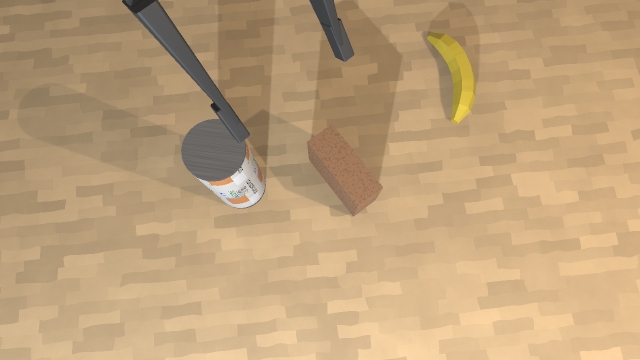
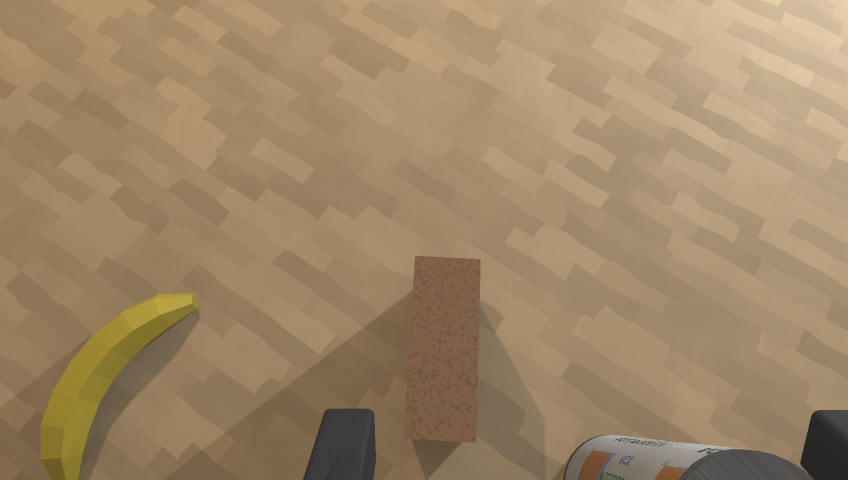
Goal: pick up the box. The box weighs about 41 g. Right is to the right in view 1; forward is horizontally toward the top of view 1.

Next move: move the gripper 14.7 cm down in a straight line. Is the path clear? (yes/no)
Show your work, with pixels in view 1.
Path of the gripper's tip: (294, 94) to (303, 156)
Height above the table: 20.1 cm to 5.3 cm
After 7.1 cm, a finger hits the can at (244, 154).
Answer: no
